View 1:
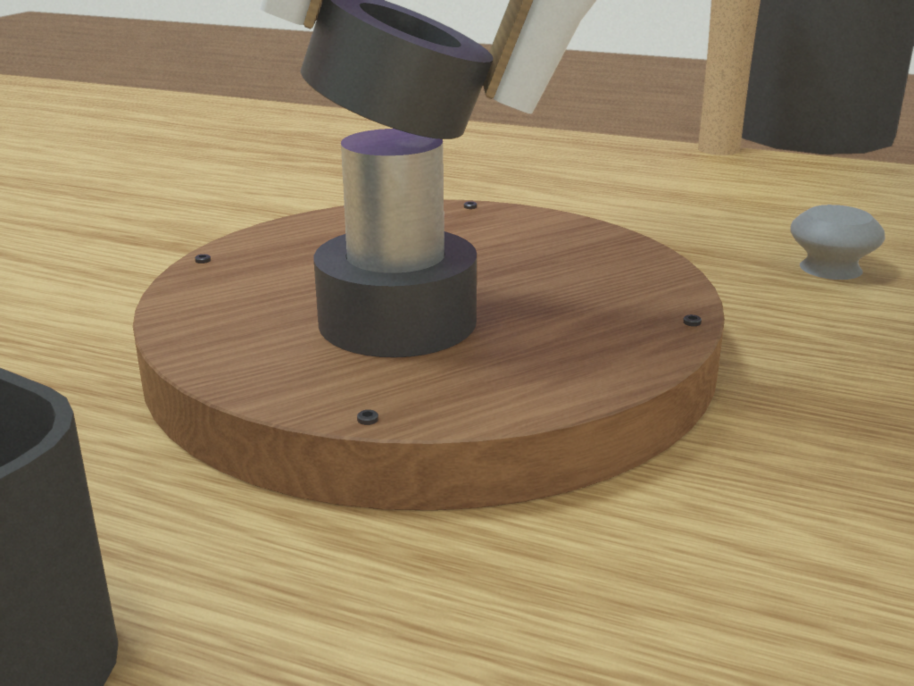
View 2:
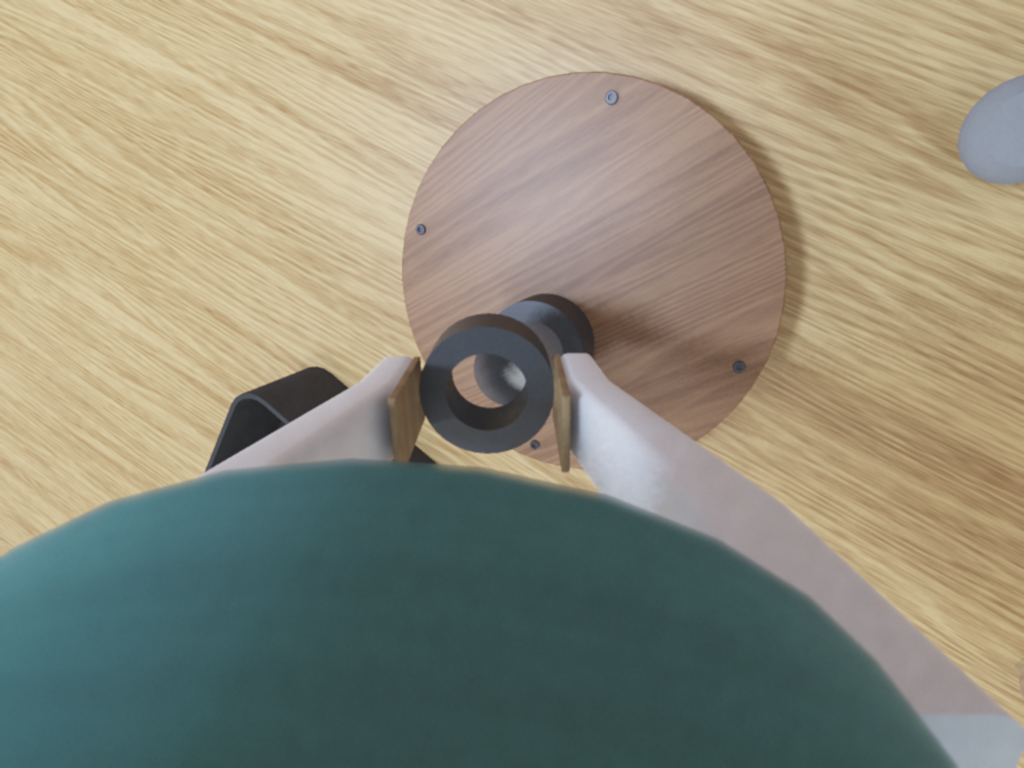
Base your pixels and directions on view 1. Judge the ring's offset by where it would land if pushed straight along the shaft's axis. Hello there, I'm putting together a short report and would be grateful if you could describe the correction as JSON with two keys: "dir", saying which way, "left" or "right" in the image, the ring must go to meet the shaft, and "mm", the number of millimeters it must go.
{"dir": "right", "mm": 2}
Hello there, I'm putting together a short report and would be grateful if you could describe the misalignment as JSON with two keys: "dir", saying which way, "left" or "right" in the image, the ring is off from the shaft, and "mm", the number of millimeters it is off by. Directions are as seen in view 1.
{"dir": "left", "mm": 2}
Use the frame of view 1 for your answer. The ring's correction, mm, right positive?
2 mm
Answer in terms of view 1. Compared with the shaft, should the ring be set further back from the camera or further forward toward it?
Further forward
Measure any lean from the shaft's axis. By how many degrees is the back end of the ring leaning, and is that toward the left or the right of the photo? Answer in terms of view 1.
21.4°, toward the right.
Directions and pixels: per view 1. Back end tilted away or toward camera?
toward
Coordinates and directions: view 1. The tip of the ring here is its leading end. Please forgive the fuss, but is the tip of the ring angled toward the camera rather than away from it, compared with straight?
No
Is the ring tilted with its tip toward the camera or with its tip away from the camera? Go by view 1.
It's tilted 1.7° with its tip away from the camera.
